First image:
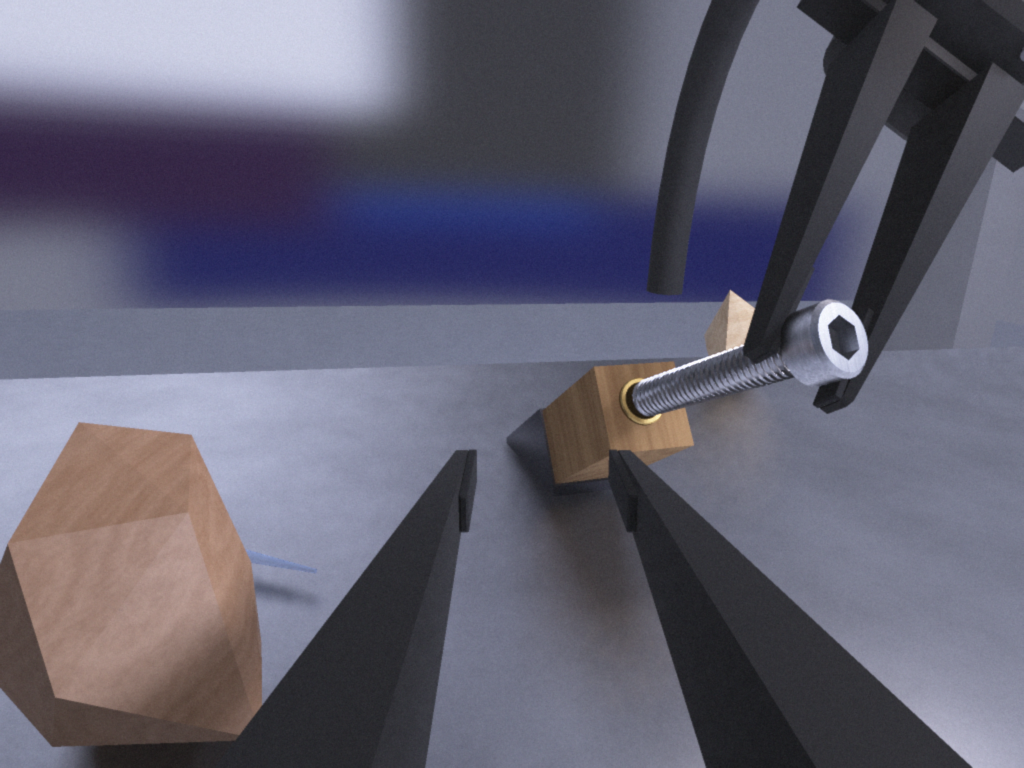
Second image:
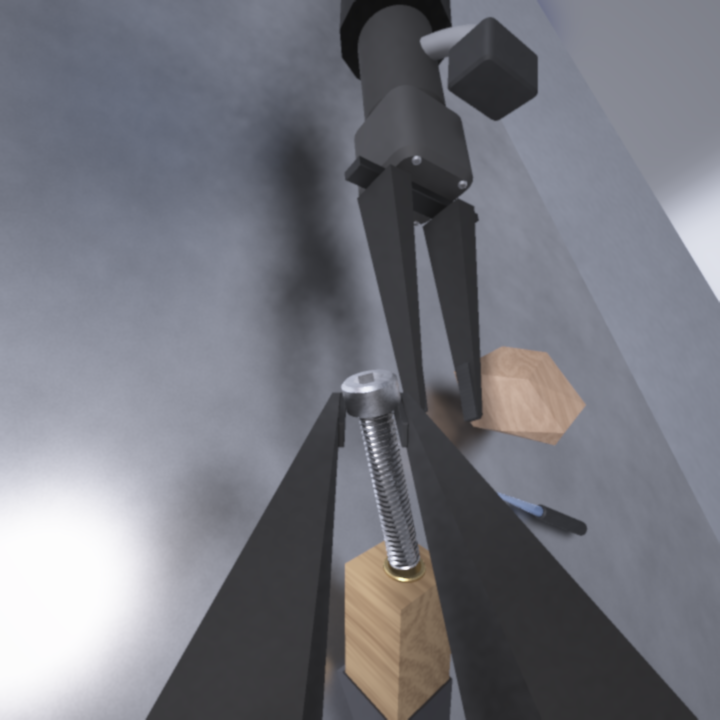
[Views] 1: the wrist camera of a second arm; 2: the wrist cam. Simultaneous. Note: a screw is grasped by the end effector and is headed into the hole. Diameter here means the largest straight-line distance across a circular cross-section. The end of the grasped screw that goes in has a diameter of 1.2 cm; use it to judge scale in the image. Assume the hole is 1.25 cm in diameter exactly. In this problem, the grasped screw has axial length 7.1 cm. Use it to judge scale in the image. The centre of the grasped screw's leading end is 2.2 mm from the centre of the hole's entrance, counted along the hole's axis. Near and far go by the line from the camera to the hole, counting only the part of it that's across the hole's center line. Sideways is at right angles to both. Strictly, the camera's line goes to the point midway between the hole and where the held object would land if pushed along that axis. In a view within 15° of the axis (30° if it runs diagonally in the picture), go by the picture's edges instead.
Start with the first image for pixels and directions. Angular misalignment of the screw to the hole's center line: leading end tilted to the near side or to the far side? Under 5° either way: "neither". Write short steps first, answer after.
If it were straight, the screw would be seen about 33° from end-on
It's seen about 40° from end-on
Its back end leans 40 - 33 = 7° to the far side, so its leading end points to the near side
Answer: near side
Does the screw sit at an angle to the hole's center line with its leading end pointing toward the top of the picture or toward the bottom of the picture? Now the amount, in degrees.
10° up
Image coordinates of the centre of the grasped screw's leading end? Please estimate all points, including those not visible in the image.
(646, 398)
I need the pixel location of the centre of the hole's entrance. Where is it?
(643, 400)
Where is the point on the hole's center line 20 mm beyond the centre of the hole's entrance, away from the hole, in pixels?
(674, 380)
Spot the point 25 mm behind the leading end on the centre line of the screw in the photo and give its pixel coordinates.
(701, 381)
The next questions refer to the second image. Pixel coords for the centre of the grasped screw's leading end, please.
(404, 559)
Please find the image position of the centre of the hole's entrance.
(404, 564)
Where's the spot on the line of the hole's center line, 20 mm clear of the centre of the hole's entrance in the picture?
(405, 516)
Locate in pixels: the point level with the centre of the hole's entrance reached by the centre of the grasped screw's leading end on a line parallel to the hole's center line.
(404, 564)
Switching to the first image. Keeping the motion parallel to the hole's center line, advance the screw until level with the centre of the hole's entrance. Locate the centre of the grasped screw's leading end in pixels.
(643, 400)
